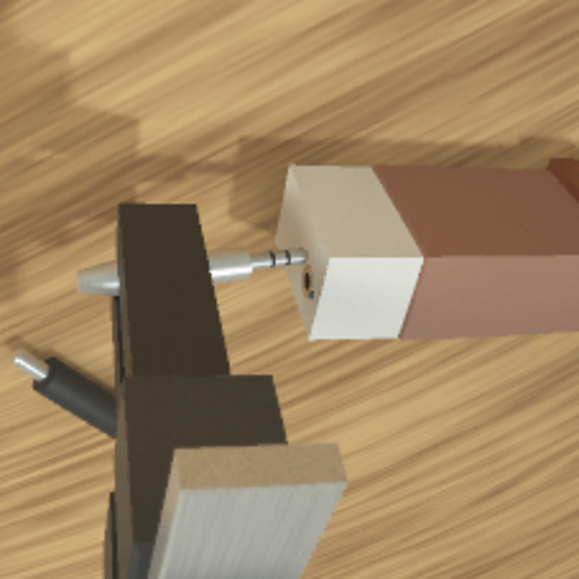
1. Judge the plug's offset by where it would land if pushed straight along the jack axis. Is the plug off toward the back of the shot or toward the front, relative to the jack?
Toward the front
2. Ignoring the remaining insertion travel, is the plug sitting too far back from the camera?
No.
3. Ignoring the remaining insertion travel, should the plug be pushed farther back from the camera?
Yes.
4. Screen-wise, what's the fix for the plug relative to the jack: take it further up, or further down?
Take it further down on the screen.
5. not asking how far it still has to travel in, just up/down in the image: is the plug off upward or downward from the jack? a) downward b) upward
b
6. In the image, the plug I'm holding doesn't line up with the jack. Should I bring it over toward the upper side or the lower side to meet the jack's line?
lower
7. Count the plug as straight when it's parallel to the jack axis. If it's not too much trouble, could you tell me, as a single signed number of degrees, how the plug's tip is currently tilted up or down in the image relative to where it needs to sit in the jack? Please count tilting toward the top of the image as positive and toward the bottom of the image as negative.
+7.2°
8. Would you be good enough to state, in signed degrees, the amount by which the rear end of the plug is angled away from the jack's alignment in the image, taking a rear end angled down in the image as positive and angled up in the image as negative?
+7.2°
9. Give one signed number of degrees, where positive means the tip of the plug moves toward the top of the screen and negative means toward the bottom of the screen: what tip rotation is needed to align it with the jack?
-7.2
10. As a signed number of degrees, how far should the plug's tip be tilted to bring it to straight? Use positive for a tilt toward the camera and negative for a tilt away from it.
+3.3°
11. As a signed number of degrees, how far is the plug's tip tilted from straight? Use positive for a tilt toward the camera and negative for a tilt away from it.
-3.3°
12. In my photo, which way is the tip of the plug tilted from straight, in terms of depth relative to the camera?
Away from the camera
